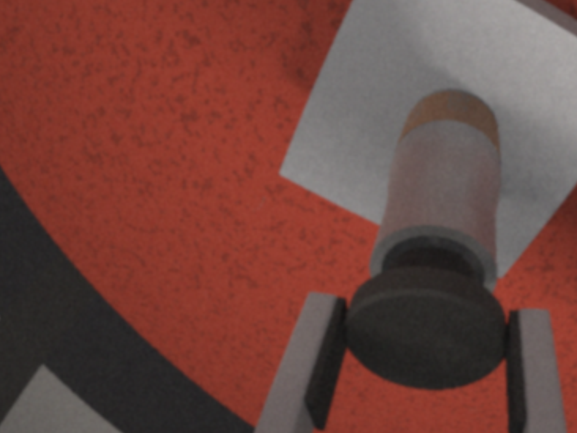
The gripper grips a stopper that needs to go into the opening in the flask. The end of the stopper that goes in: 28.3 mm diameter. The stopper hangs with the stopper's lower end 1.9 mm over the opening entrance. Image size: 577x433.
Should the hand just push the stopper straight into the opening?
Yes. It's lined up and straight, so push it straight in.

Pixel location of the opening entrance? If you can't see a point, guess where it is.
(432, 275)

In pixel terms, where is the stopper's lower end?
(432, 280)

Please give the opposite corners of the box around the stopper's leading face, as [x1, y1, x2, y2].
[387, 246, 476, 310]

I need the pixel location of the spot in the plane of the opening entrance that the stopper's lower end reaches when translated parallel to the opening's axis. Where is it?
(432, 275)

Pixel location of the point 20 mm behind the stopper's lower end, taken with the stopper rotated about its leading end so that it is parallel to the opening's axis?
(425, 334)
